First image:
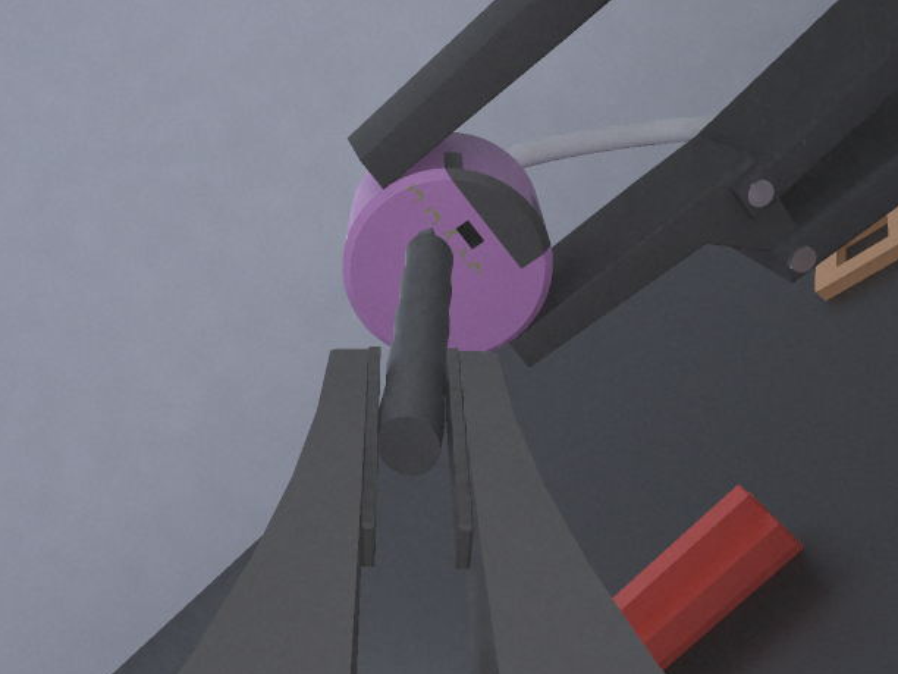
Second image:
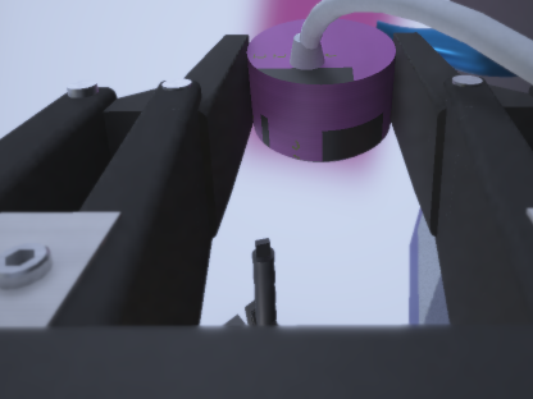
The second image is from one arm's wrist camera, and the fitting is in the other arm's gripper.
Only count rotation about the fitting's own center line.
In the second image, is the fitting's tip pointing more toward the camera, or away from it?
Toward

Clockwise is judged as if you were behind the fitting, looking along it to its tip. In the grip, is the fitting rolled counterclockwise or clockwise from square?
Counterclockwise
